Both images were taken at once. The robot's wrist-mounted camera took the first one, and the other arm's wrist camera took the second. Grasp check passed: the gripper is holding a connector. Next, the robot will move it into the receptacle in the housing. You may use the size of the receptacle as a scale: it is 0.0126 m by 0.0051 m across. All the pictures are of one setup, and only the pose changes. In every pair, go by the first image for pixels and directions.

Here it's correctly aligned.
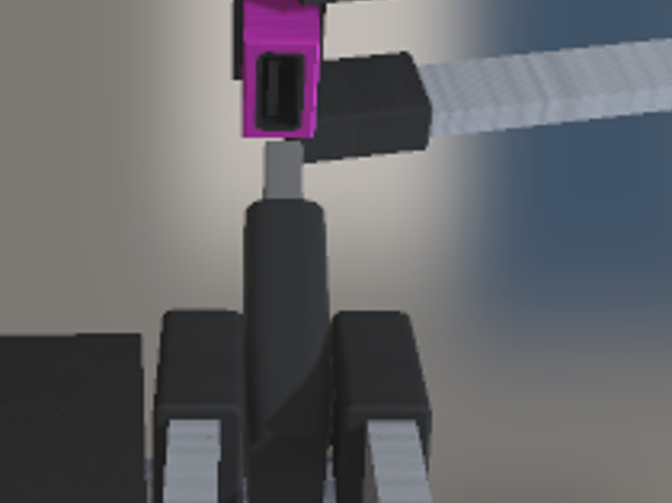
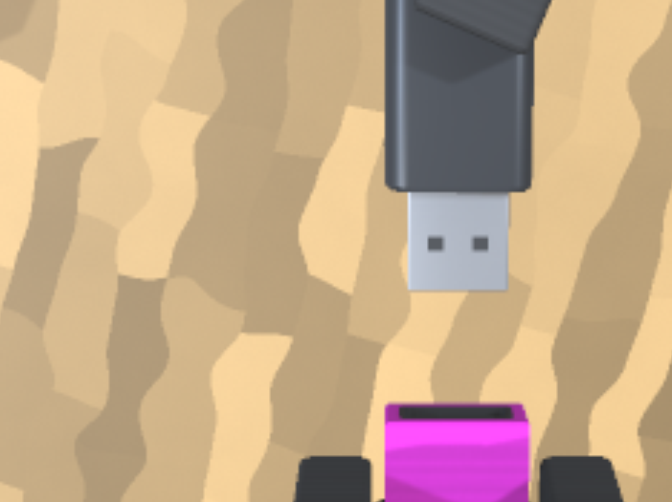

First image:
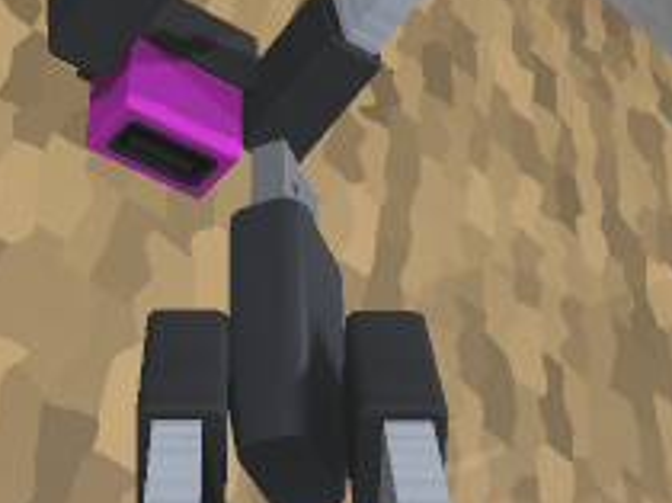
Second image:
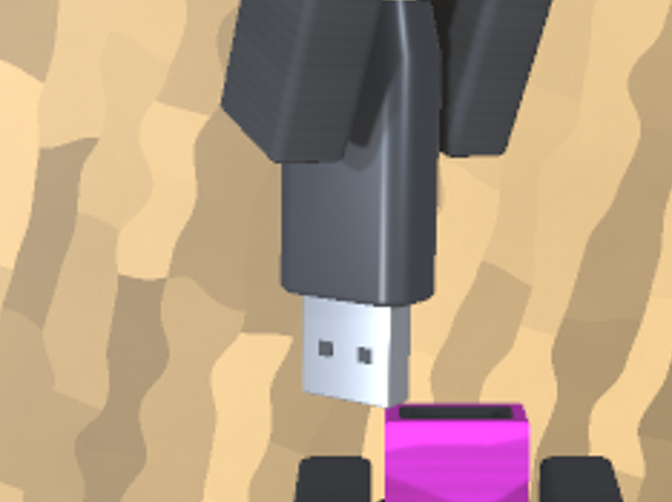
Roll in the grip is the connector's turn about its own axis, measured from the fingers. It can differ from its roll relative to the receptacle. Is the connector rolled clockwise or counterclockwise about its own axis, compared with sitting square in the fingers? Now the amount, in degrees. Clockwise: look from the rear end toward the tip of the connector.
counterclockwise, 23.3 degrees

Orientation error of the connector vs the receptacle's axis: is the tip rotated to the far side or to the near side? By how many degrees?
far side, 1.7 degrees
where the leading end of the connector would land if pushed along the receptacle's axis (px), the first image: [284, 149]
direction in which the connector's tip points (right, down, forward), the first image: [-0.03, -0.69, 0.73]

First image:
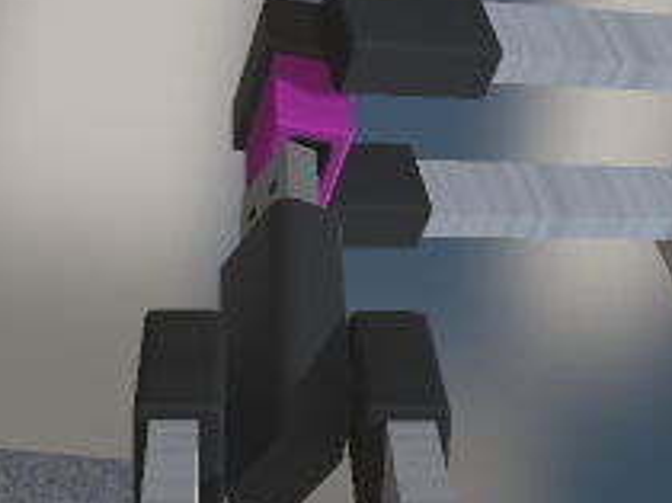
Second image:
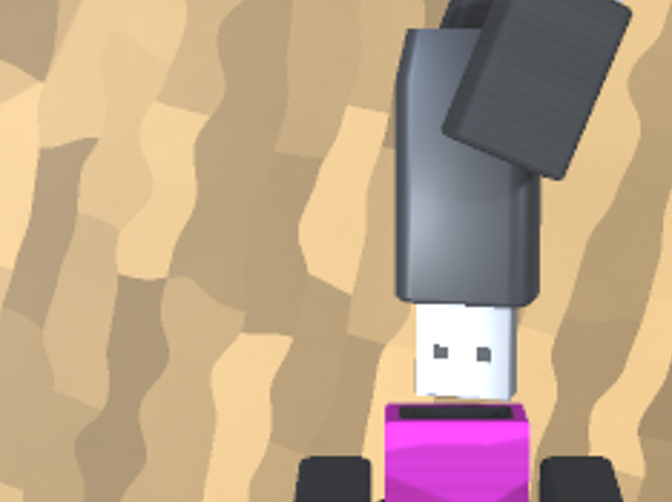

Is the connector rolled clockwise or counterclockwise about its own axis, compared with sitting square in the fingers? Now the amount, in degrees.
clockwise, 26.9 degrees

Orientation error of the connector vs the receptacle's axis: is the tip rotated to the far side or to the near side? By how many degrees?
0.0 degrees
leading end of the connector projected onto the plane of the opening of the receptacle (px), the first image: [278, 165]
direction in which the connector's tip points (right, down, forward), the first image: [-0.03, -0.69, 0.73]

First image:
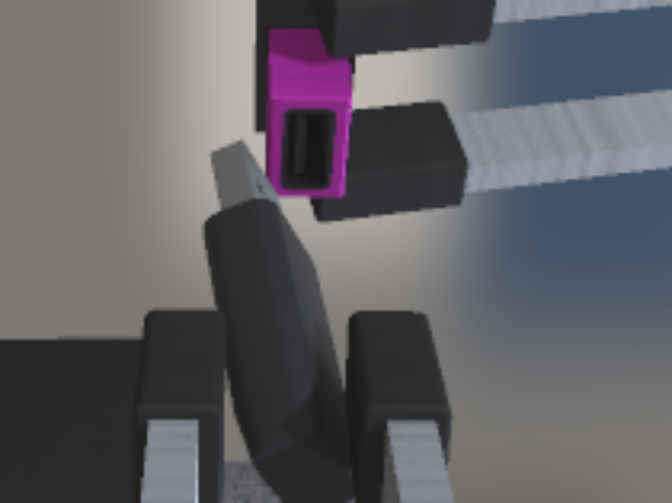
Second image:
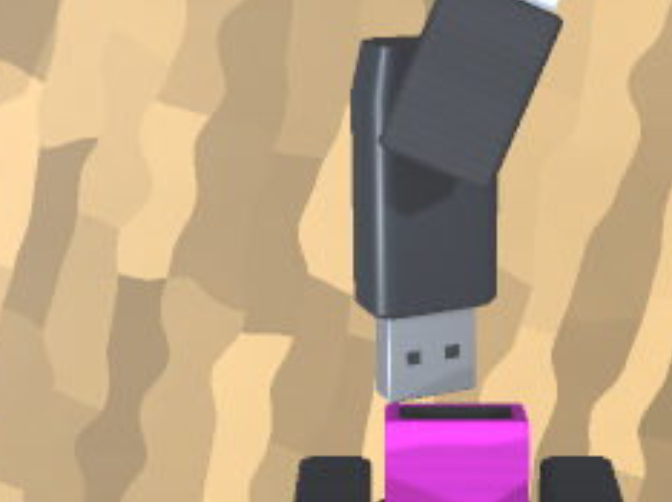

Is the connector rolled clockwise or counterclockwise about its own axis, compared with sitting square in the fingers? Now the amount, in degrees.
counterclockwise, 24.0 degrees

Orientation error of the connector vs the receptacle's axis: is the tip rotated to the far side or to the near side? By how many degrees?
near side, 0.9 degrees
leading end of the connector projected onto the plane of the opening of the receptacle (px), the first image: [244, 169]
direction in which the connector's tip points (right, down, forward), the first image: [-0.18, -0.69, 0.70]

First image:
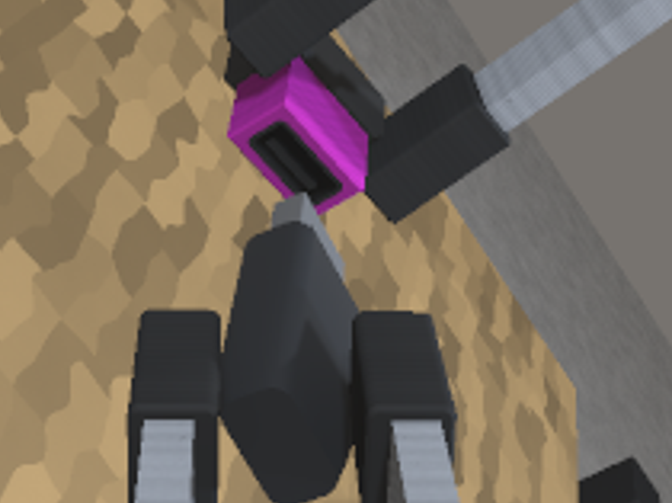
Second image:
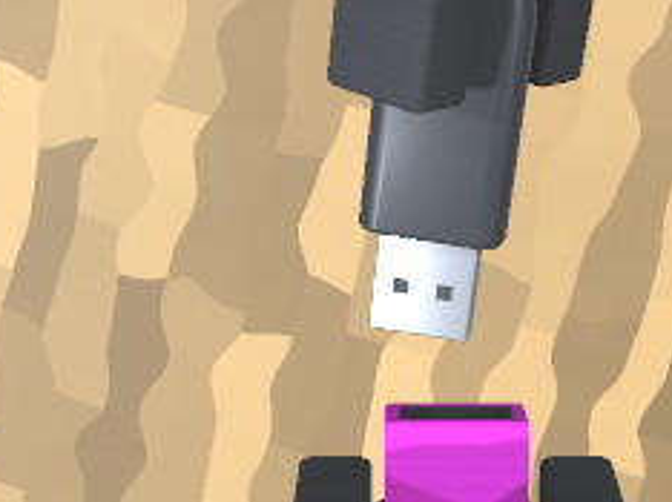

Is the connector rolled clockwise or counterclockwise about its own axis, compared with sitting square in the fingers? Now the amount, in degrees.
counterclockwise, 28.5 degrees

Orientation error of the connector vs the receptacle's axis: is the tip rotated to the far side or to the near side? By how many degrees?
far side, 8.5 degrees
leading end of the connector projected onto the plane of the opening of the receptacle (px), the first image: [315, 187]
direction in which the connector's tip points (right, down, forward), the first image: [0.06, -0.43, 0.90]
